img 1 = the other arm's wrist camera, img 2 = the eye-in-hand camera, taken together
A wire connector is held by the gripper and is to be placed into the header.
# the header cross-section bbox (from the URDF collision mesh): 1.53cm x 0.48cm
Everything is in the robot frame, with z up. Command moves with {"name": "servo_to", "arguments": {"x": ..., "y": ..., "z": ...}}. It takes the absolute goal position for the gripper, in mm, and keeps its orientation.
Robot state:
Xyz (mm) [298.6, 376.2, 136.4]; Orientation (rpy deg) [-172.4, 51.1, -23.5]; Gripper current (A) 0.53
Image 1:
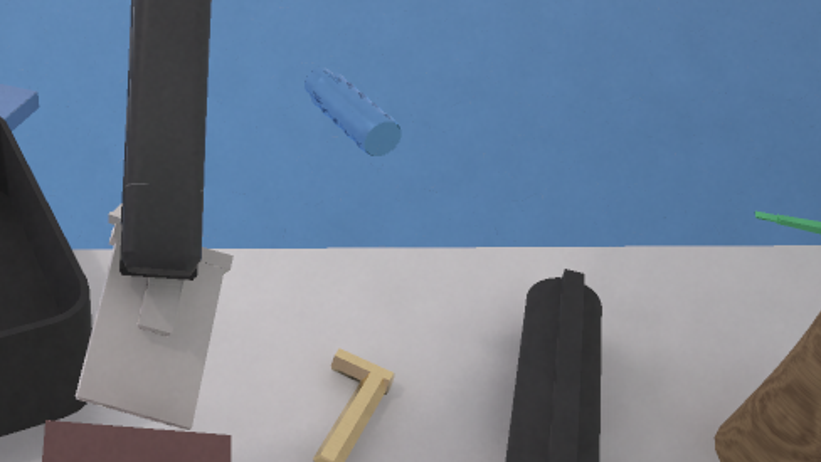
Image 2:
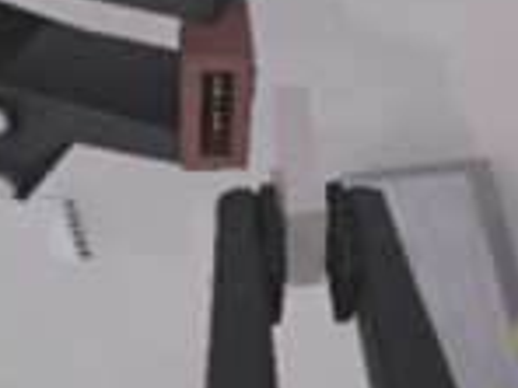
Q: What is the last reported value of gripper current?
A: 0.53 A
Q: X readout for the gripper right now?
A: 298.6
